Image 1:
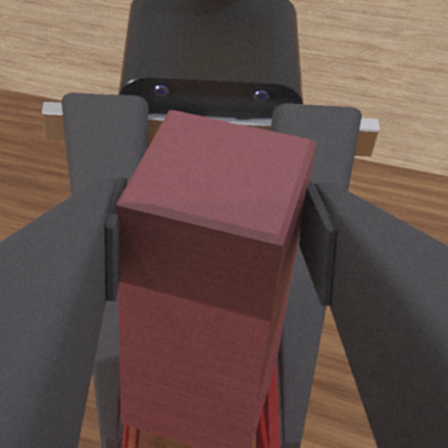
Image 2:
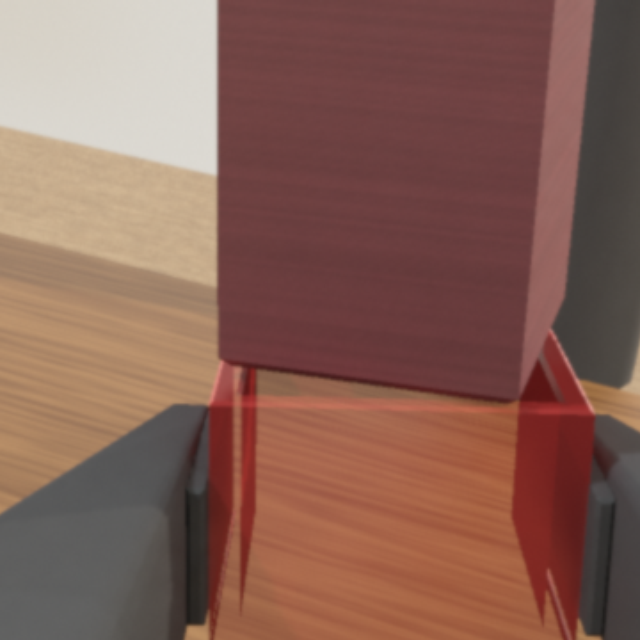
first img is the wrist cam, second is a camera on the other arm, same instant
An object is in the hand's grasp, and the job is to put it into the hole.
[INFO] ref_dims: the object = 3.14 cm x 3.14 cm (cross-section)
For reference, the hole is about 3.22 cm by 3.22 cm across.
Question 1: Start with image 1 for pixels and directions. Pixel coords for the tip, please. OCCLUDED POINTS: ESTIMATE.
(201, 393)
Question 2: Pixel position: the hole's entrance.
(202, 399)
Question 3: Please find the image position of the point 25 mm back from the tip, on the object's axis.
(206, 329)
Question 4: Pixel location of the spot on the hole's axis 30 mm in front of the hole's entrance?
(210, 335)
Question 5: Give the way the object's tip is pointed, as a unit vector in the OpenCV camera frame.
[-0.01, 0.74, 0.67]
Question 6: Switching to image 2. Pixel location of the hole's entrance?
(395, 354)
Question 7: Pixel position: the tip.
(400, 335)
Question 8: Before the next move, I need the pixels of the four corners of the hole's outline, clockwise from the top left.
(257, 315), (524, 321), (560, 401), (240, 393)
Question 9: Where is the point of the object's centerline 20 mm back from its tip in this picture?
(409, 157)
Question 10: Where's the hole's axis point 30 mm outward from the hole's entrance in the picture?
(405, 77)
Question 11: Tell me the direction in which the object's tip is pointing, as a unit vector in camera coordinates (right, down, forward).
[-0.02, 0.90, 0.43]
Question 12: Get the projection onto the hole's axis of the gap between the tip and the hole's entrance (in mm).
2.3
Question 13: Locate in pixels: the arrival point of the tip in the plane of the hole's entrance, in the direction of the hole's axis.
(399, 355)
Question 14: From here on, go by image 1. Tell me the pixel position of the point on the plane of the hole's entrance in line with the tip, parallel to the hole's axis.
(200, 397)
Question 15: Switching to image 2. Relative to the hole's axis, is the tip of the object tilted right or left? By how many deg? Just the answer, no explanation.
0.7° left
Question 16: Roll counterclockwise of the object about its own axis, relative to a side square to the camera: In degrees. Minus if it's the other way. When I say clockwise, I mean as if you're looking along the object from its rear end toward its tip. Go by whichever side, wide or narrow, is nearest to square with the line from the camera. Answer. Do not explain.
-12.5
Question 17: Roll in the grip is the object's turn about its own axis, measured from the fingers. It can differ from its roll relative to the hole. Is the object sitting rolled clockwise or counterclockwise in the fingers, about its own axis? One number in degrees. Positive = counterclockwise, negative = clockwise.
-17.0
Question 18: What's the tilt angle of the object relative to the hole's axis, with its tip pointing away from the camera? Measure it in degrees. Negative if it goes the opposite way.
6.5
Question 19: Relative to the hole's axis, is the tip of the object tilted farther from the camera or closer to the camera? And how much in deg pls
6.5° farther
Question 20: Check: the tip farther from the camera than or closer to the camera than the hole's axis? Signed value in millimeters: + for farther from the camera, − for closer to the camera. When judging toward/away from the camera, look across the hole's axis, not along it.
-0.4
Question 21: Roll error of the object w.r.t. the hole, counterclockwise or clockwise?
Clockwise
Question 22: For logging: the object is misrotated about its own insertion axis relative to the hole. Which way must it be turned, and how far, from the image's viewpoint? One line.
counterclockwise 15.5 degrees
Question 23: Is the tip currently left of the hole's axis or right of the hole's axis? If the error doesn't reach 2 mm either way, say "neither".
neither
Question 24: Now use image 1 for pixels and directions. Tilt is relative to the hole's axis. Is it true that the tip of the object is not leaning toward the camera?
No
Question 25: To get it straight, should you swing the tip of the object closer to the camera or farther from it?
farther
